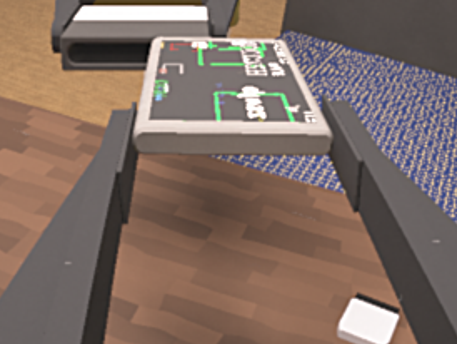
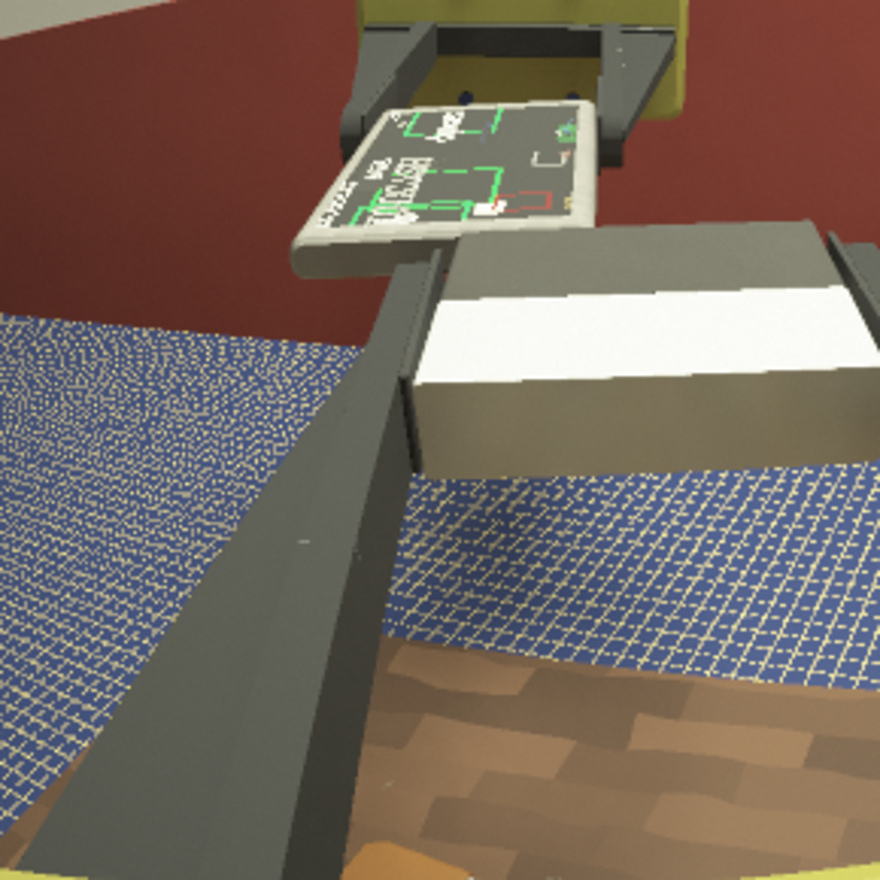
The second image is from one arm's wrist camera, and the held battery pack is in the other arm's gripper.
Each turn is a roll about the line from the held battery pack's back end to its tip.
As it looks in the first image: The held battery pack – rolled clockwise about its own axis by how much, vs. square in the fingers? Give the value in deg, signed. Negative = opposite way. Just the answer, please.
4
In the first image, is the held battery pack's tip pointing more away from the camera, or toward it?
Away
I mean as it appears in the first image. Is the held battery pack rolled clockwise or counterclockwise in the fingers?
Clockwise
